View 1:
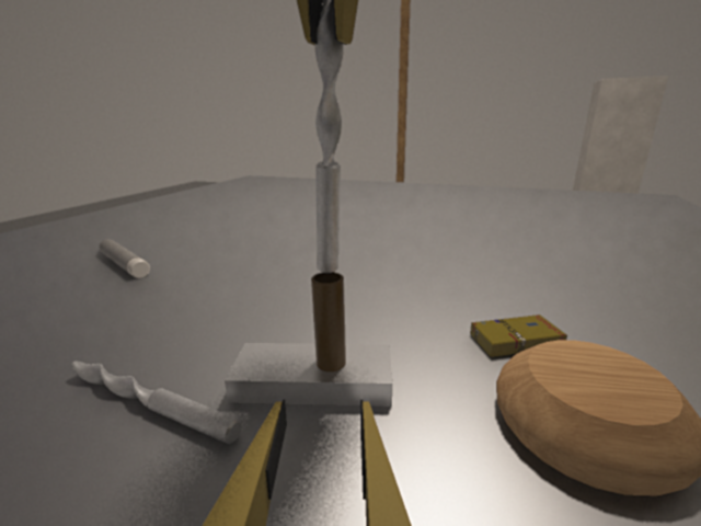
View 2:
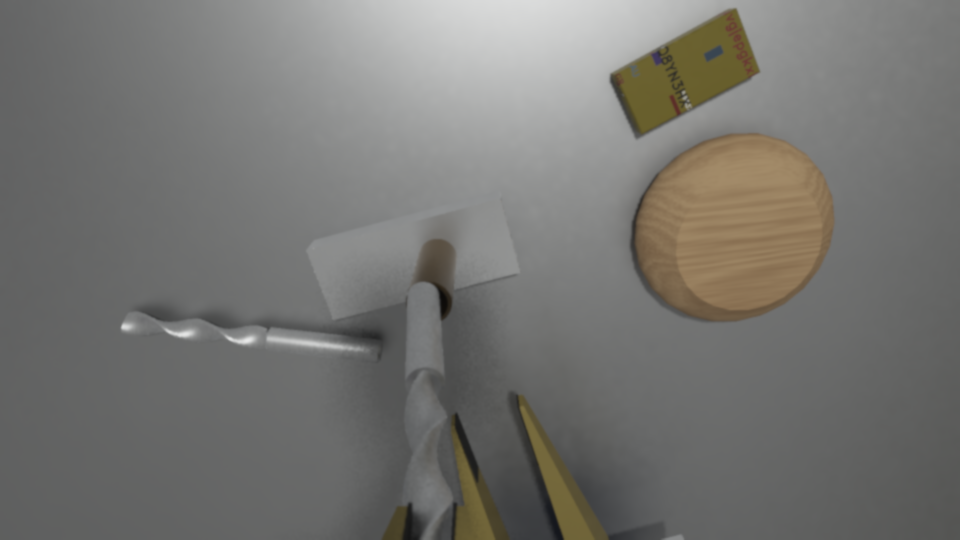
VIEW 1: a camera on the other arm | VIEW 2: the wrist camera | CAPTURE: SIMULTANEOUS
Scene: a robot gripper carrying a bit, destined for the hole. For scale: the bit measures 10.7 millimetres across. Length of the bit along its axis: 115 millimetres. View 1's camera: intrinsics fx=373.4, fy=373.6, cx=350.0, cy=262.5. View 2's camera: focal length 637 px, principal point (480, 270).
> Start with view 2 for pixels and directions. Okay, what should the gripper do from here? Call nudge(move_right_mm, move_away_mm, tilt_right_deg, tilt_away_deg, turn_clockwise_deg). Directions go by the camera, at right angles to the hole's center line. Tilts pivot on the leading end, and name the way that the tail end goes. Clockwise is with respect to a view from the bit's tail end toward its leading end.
nudge(2.5, 4.0, -6, -5, 0)
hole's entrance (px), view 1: (327, 277)
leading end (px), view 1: (327, 268)
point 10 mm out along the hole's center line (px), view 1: (326, 258)
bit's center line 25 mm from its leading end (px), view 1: (327, 221)
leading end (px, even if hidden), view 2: (423, 294)
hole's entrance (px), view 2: (428, 303)
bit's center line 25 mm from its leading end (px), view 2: (424, 333)
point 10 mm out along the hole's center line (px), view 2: (426, 315)
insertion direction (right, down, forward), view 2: [0.00, -0.35, 0.94]
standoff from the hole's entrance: 3 mm
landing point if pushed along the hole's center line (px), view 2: (423, 291)
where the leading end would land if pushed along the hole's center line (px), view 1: (327, 273)

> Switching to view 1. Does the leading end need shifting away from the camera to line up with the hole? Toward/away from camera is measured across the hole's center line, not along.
no

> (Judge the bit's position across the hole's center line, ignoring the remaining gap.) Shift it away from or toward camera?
Toward
